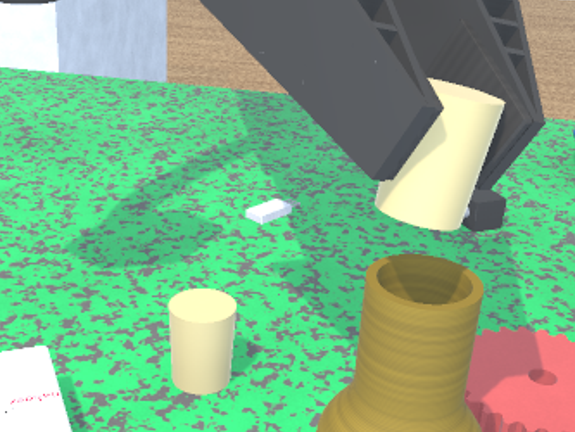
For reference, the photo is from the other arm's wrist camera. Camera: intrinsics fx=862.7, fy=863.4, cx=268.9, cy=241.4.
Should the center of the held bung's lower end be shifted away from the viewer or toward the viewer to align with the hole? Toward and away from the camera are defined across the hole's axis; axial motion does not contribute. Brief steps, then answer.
Lower end at [417, 213], hole at [424, 280]
Gap along the axis ≈ 13.1 mm
Pushed straight in, it lands at [408, 274]
Its miss has a component of 3.6 px away from the viewer
Scale that way ≈ 2.36 px/mm
Offset = 3.6 / 2.36 = 1.5 mm
Answer: Toward
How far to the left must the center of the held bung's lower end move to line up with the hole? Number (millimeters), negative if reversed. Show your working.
Lower end at [417, 213], hole at [424, 280]
Gap along the axis ≈ 13.1 mm
Pushed straight in, it lands at [408, 274]
Its miss has a component of 16.3 px to the left
Scale that way ≈ 5.2 px/mm
Offset = 16.3 / 5.2 = 3.1 mm
Answer: -3.1
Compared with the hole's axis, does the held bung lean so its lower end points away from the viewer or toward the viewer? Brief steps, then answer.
If it were straight, the held bung would be seen about 67° from end-on
It's seen about 75° from end-on
Its top leans 75 - 67 = 8° away from the viewer, so its lower end points toward the viewer
Answer: Toward
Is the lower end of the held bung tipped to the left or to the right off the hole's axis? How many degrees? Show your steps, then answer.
Lower end at [417, 213]
20 mm back along its center line: [447, 111]
If it were straight, that would be at [431, 112]
The difference has a component of 15.8 px to the right
At about 5.62 px/mm, that's 15.8 / 5.62 = 2.8 mm
Its top leans asin(2.8 / 20) = 8° that way, so its lower end points to the left
Answer: 8° left
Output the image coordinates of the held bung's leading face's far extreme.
[418, 202]
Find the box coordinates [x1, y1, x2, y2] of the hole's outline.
[376, 258, 472, 304]
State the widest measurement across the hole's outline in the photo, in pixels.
97
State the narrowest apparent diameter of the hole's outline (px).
44
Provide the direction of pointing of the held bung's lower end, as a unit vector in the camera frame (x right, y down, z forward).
[-0.22, 0.92, 0.33]
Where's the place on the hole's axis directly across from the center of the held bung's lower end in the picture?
[433, 219]
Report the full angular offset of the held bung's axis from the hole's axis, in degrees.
11
